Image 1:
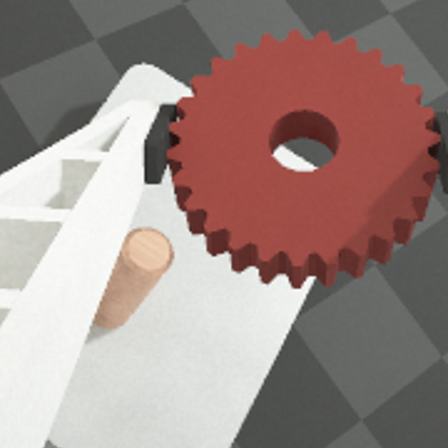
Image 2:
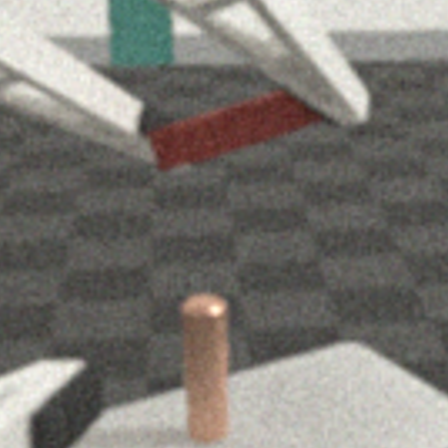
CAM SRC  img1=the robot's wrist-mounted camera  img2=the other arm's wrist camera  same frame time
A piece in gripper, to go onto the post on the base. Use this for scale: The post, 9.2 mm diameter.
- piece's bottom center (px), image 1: (303, 167)
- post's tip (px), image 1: (149, 249)
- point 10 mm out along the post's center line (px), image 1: (165, 227)
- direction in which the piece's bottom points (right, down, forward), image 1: [0.05, 0.62, 0.78]
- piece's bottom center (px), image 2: (248, 142)
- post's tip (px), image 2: (203, 301)
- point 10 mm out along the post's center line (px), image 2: (201, 258)
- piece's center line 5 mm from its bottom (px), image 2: (240, 118)
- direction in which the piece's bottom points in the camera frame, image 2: [0.29, 0.94, 0.14]
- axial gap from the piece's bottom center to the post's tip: 37.2 mm
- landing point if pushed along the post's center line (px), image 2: (252, 313)
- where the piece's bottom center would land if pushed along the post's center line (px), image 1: (220, 260)
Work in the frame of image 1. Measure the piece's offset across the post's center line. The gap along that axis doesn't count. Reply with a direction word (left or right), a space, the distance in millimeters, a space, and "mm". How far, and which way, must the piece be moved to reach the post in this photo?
left 12.7 mm
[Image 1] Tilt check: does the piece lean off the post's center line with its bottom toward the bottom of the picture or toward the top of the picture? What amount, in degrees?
down, 2 degrees
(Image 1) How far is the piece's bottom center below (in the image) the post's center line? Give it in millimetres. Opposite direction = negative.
0.3
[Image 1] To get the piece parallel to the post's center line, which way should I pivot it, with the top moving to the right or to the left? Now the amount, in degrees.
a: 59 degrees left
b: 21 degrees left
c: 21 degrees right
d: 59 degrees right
c
